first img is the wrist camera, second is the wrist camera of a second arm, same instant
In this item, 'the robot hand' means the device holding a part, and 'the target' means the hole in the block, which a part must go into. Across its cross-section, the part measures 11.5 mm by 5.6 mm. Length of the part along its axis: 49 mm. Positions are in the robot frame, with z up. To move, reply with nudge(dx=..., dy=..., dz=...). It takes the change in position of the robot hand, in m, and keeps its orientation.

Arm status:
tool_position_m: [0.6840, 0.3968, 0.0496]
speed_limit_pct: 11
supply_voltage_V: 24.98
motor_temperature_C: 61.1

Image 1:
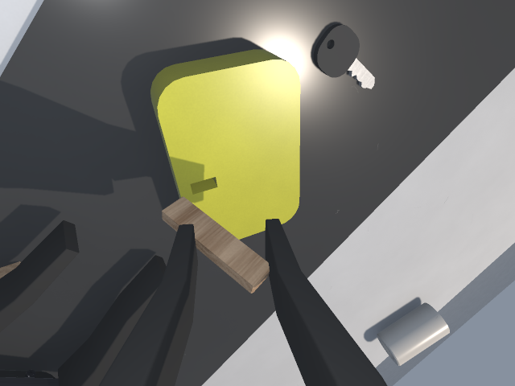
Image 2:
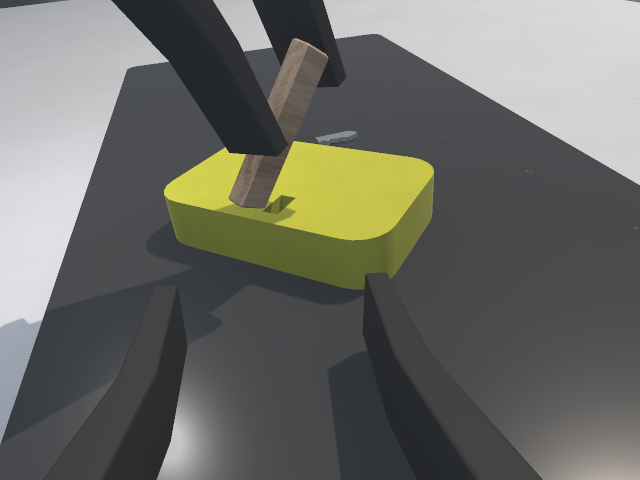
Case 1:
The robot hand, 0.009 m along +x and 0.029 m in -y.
nudge(dx=0.0090, dy=-0.0290, dz=0.0000)
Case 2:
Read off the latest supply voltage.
24.98 V
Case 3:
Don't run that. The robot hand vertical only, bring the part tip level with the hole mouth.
nudge(dx=0.0000, dy=0.0000, dz=-0.0085)
